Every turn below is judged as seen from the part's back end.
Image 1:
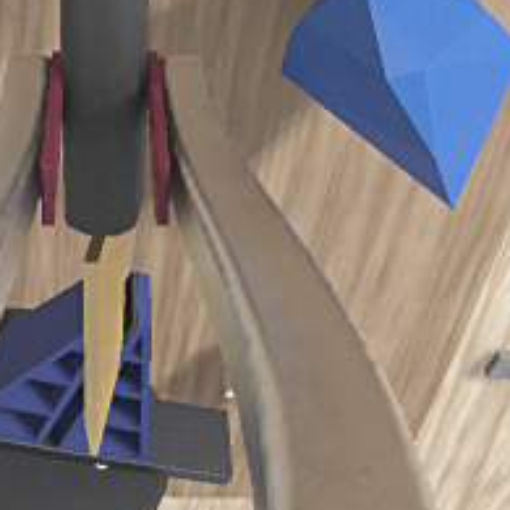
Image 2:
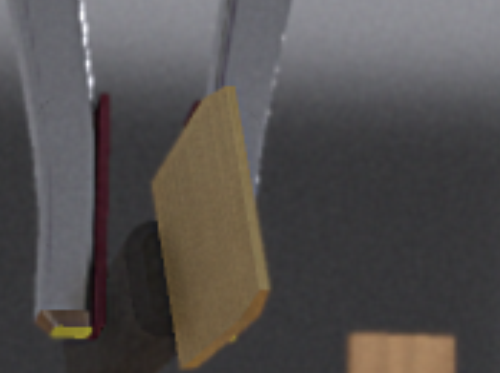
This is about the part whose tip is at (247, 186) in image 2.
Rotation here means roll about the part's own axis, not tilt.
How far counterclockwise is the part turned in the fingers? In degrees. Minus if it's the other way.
-10
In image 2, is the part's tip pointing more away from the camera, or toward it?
Toward
